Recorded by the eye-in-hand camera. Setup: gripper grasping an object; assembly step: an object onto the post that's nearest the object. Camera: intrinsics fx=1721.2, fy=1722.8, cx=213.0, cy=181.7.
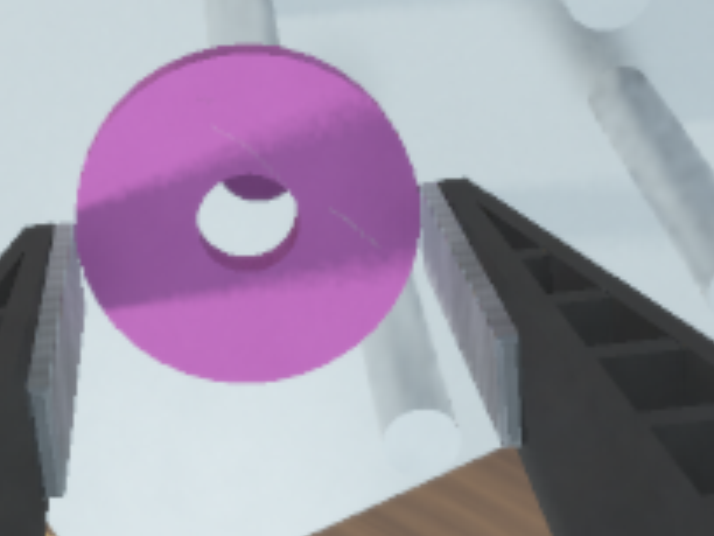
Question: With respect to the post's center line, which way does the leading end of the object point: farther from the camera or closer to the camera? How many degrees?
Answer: 8 degrees farther
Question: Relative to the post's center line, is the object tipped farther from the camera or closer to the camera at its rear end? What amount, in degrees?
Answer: 8 degrees closer
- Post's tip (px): (259, 163)
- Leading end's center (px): (245, 208)
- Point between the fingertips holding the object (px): (250, 245)
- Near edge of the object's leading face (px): (225, 44)
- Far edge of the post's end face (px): (263, 201)
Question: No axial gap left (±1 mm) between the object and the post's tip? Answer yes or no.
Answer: No
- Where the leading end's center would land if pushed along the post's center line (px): (241, 169)
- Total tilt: 8 degrees
